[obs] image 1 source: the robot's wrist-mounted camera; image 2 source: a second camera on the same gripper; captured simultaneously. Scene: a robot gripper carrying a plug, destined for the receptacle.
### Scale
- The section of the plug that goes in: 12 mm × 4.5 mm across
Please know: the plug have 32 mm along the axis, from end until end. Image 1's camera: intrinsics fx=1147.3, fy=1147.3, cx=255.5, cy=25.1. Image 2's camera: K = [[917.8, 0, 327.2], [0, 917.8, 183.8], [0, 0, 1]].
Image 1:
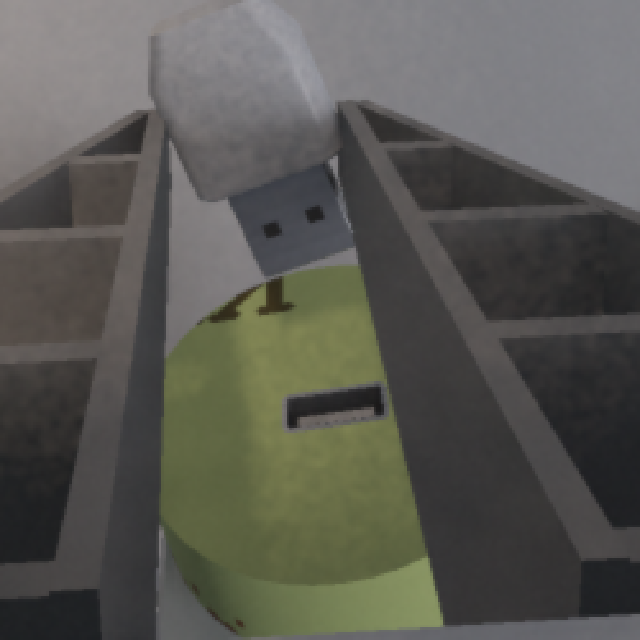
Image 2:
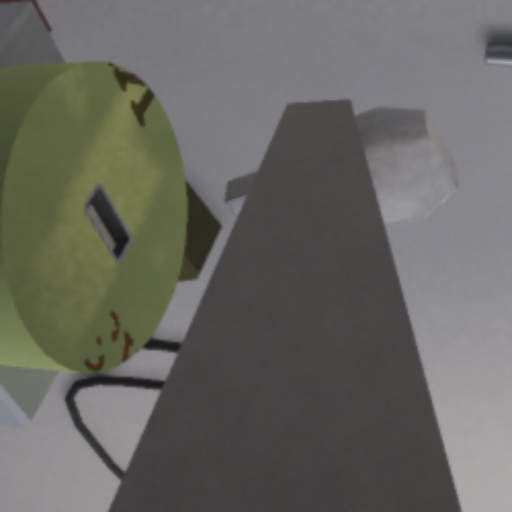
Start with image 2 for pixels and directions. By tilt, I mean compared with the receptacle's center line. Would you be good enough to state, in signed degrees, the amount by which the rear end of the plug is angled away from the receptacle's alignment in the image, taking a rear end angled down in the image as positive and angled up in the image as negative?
-18°
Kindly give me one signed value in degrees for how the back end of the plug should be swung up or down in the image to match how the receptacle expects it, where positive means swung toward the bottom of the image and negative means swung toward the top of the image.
+18°
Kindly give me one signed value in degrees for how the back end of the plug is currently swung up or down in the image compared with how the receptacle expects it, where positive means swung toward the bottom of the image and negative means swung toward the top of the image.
-18°
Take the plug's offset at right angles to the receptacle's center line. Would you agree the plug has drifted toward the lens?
No
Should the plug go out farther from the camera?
No
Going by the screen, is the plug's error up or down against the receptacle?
The error is up on the screen.
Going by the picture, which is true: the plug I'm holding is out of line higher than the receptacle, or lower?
higher
